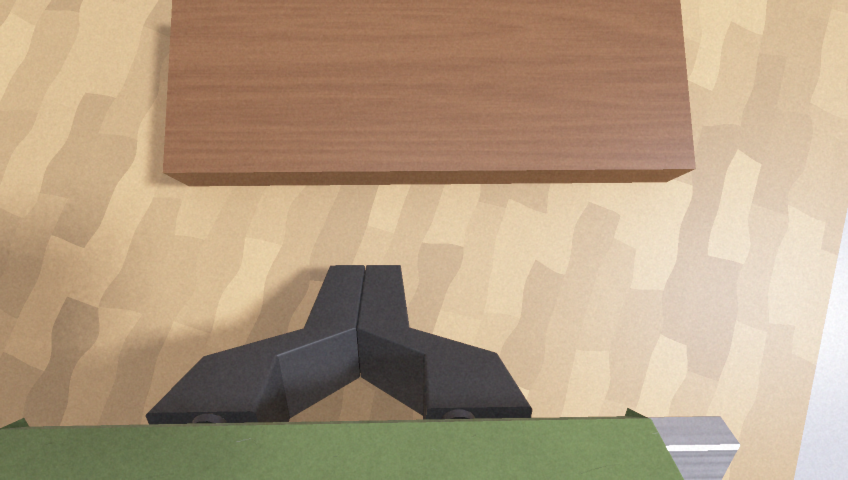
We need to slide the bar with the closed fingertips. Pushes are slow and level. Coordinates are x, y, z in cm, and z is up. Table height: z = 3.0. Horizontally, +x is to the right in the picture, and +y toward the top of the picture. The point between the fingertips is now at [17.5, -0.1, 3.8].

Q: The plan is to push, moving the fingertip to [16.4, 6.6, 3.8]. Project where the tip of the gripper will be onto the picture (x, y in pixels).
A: [326, 27]

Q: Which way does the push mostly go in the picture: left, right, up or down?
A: up

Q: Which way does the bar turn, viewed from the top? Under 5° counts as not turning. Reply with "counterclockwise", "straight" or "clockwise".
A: clockwise
